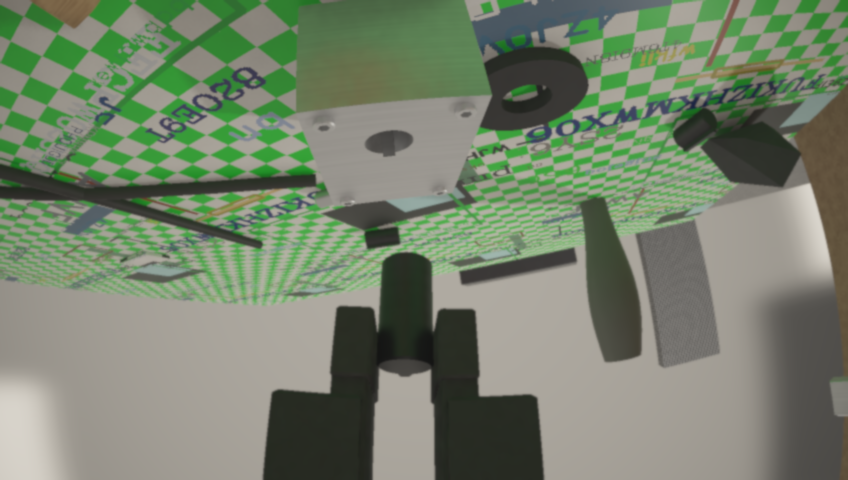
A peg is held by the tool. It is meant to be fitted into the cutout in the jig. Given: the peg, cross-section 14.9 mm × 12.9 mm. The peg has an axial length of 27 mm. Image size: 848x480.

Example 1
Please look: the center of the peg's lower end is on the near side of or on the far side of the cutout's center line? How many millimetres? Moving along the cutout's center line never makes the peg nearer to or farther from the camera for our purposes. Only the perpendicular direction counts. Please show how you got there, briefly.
Tip at [407, 264], cutout at [389, 142]
Gap along the axis ≈ 31.9 mm
Pushed straight in, it lands at [392, 151]
Its miss has a component of 9.3 px to the far side
Scale that way ≈ 1.66 px/mm
Offset = 9.3 / 1.66 = 5.6 mm
Answer: Far side, 5.6 mm

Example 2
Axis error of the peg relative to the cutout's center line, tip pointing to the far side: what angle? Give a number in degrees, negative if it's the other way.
+22

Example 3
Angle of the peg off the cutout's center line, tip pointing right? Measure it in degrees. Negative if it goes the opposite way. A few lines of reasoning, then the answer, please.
Tip at [407, 264]
20 mm back along its center line: [405, 338]
If it were straight, that would be at [417, 342]
The difference has a component of 11.3 px left
At about 4.19 px/mm, that's 11.3 / 4.19 = 2.7 mm
Its back end leans asin(2.7 / 20) = 8° that way, so its tip points right
Answer: +8
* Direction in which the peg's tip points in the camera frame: [0.00, -0.82, 0.58]
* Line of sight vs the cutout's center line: 62 degrees
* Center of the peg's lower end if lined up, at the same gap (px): [404, 260]
